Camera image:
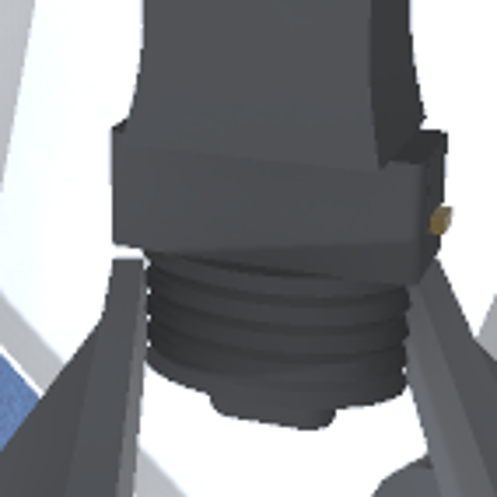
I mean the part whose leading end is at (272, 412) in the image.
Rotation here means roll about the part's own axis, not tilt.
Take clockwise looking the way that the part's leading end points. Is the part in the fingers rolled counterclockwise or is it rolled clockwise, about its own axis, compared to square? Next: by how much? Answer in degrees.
21 deg clockwise

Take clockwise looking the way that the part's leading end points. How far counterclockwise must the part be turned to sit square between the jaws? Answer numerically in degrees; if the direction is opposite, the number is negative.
21

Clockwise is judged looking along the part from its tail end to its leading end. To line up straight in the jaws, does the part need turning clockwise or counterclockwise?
Counterclockwise

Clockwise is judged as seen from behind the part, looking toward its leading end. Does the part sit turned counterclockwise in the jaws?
No
